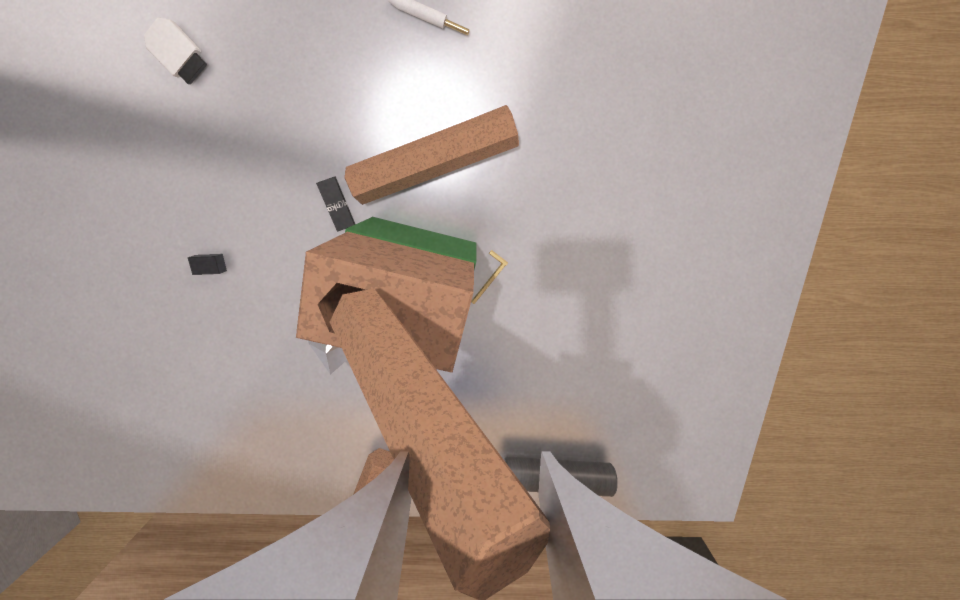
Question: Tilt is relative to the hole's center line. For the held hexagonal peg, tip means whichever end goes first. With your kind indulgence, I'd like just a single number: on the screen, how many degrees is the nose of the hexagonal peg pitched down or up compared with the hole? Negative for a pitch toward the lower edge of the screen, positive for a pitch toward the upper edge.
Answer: +11°

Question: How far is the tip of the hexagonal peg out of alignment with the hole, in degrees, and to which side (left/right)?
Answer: 30 degrees, left

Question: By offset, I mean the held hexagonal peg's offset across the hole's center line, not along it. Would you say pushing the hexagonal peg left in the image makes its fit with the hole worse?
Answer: No

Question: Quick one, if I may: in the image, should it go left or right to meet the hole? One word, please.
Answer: left

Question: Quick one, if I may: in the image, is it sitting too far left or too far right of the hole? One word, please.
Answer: right

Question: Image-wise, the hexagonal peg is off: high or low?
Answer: High

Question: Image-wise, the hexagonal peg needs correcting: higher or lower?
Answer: Lower

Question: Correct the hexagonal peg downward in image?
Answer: Yes

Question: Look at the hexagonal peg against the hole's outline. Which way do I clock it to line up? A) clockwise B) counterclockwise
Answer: A

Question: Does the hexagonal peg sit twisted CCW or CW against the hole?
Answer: It sits twisted 14° CCW.
